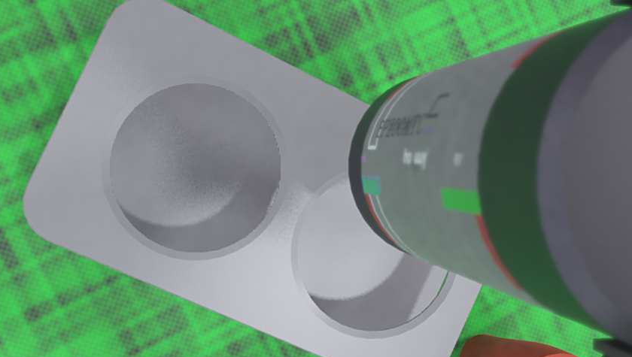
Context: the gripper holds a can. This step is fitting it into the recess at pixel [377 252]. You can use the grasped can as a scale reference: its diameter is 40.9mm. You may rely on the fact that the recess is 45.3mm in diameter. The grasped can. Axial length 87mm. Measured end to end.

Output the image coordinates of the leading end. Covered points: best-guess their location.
(434, 166)
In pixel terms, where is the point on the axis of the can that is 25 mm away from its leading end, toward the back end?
(480, 168)
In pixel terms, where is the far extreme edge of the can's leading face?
(508, 185)
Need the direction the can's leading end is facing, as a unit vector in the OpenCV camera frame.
[-0.20, -0.04, 0.98]
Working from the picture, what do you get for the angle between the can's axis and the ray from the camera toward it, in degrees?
21
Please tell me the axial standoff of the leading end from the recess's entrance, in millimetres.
41.5
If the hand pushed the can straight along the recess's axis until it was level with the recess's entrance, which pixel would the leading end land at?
(381, 164)
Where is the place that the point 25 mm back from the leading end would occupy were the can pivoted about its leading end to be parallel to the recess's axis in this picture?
(480, 168)
